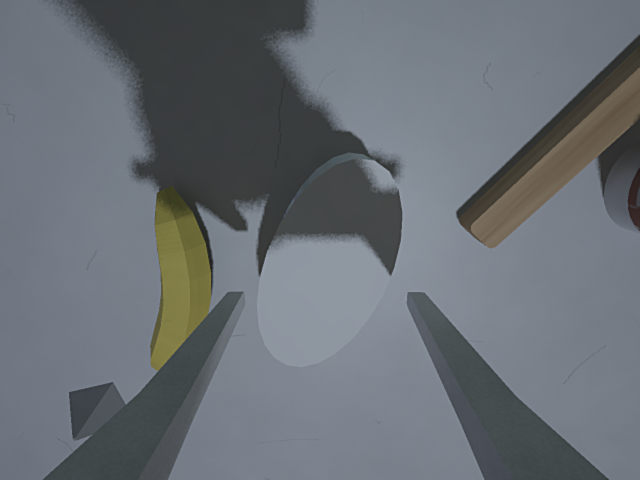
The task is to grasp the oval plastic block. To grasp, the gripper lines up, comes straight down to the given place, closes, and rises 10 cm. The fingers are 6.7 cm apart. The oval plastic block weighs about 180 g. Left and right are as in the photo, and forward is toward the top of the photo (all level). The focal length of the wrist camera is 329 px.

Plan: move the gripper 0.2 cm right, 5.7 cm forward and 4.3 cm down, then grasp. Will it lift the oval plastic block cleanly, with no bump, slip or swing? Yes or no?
No
